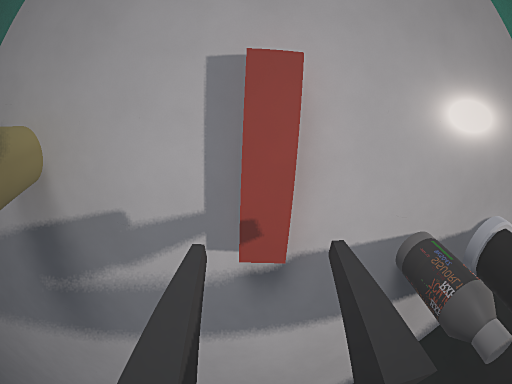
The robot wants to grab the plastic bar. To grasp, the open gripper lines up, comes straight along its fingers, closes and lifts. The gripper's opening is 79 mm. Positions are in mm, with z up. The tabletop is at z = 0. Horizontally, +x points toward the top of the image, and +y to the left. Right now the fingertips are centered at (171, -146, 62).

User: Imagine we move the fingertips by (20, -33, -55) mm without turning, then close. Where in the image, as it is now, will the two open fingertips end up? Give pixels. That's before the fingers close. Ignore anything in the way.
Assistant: (256, 190) and (351, 188)

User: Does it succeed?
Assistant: No

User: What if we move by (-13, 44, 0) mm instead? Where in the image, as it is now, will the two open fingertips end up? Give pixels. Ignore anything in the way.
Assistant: (145, 263) and (261, 265)

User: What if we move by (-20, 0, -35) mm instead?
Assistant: (214, 248) and (315, 245)

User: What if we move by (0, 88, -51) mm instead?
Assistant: (117, 215) and (204, 215)

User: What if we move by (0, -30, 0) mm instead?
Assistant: (253, 250) and (371, 244)

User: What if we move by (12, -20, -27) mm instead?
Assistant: (238, 215) and (348, 212)

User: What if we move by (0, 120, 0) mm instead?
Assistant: (57, 241) and (145, 247)

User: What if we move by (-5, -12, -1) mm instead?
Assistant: (225, 255) and (345, 250)
